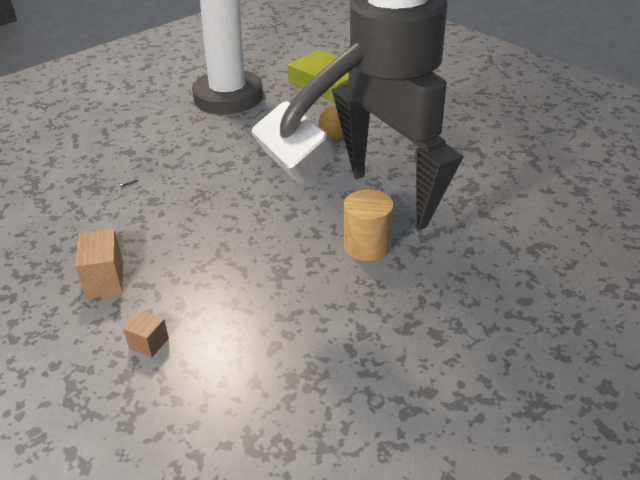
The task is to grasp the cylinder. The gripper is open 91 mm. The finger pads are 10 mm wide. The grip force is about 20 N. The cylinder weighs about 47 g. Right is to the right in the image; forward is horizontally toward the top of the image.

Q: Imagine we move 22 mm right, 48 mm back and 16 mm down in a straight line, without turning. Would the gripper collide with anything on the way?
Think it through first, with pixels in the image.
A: Path of the gripper's tip: [388, 201] to [416, 246]
Height above the table: 43 mm to 27 mm
After 33 mm, a finger hits the cylinder at [370, 194].
Answer: Yes.
